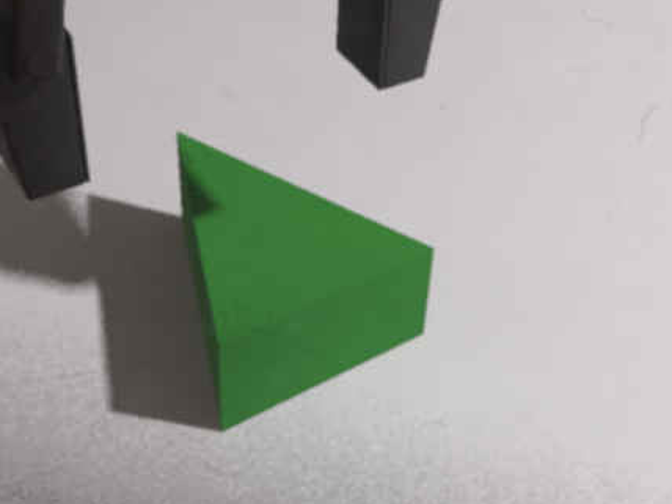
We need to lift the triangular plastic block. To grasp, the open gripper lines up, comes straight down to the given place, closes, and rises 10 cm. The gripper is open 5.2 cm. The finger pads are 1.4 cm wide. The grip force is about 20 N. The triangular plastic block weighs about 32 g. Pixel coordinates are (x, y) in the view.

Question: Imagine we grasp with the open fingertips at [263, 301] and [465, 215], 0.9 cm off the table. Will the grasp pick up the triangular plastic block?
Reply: No
